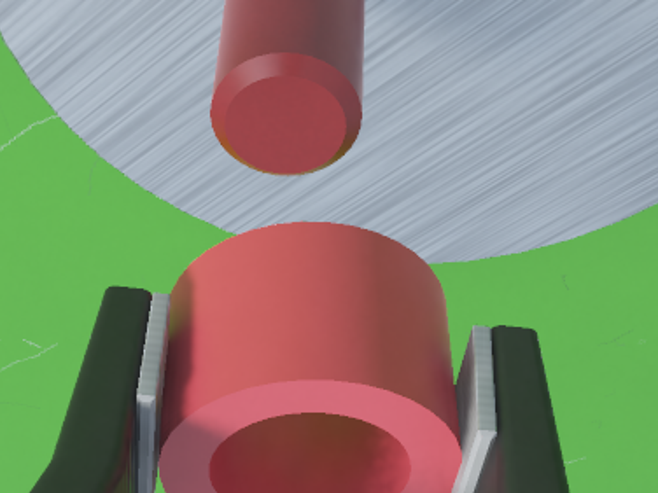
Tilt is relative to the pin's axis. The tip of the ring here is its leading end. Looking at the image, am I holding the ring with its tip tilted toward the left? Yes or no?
Yes
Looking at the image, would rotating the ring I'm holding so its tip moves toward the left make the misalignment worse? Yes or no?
Yes
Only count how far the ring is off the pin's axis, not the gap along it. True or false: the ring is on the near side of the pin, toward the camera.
True
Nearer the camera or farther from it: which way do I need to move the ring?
Farther from it.
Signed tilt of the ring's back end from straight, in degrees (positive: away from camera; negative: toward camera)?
+4°
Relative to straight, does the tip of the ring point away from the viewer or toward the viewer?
toward
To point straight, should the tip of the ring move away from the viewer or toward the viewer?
away
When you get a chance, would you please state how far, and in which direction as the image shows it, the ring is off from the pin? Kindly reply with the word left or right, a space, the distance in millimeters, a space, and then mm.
right 4 mm
